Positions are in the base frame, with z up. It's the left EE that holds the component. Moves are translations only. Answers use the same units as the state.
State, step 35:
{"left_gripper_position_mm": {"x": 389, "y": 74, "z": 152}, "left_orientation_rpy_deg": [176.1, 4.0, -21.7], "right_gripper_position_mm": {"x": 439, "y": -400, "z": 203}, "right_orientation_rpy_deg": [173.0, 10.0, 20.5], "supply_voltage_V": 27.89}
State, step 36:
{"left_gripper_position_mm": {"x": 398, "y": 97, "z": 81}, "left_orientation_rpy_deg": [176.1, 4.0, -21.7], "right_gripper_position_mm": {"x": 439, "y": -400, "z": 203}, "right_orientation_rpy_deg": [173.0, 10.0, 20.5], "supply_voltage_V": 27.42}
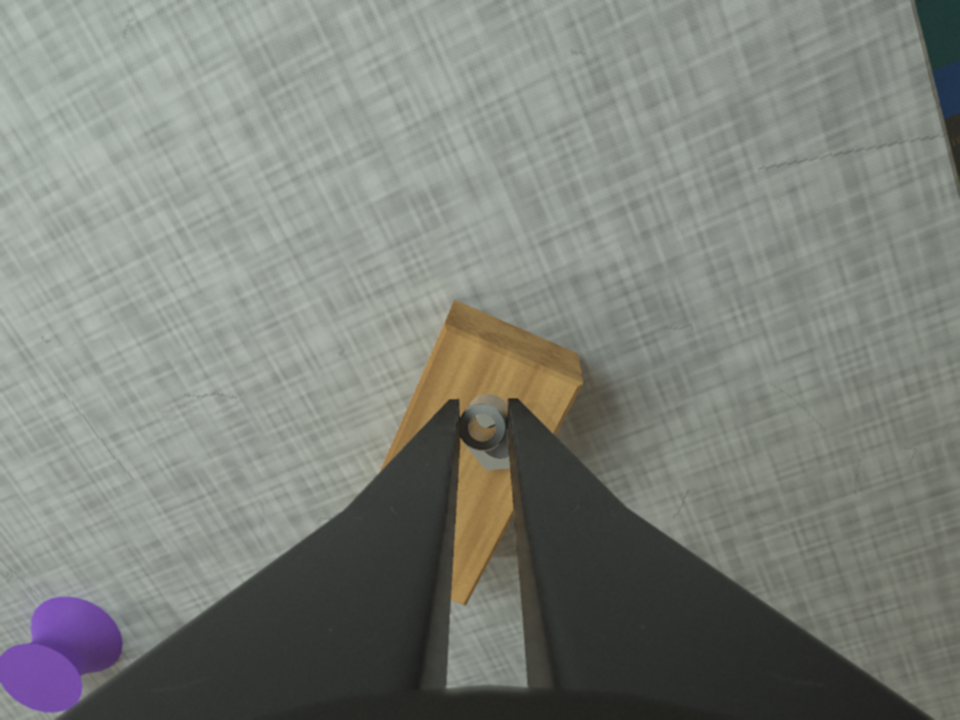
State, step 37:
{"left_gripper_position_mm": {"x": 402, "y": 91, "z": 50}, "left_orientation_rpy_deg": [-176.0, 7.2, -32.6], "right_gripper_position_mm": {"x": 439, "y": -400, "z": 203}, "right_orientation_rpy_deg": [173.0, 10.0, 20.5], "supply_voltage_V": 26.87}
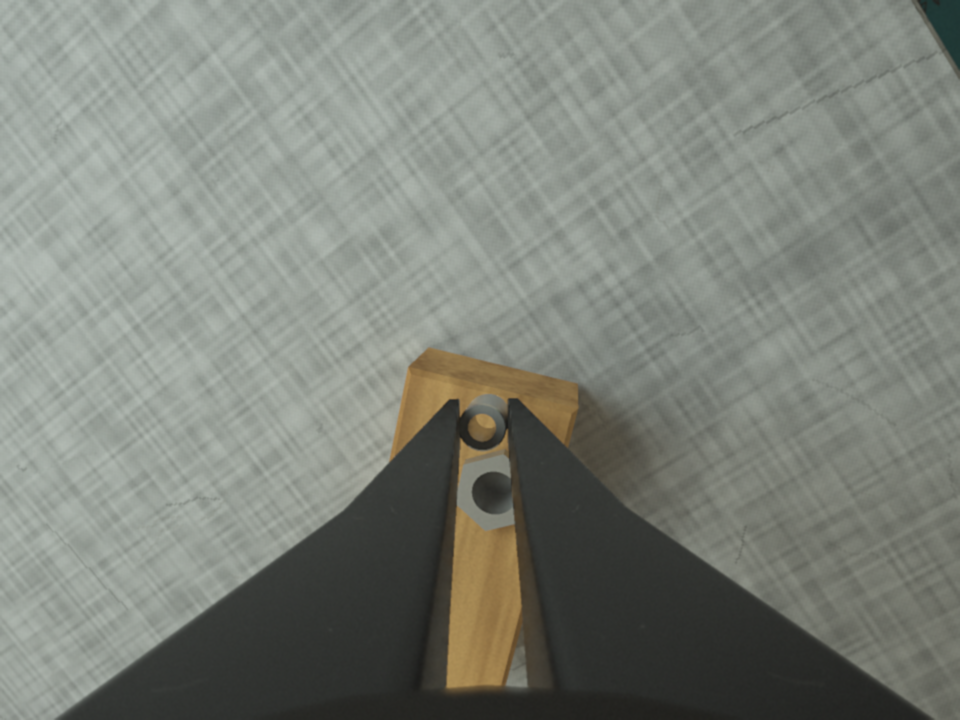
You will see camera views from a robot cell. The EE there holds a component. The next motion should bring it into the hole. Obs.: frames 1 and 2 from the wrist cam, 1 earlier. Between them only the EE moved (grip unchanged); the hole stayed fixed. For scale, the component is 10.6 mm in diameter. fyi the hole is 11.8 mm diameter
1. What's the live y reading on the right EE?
-400 mm

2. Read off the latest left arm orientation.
[-176.0, 7.2, -32.6]
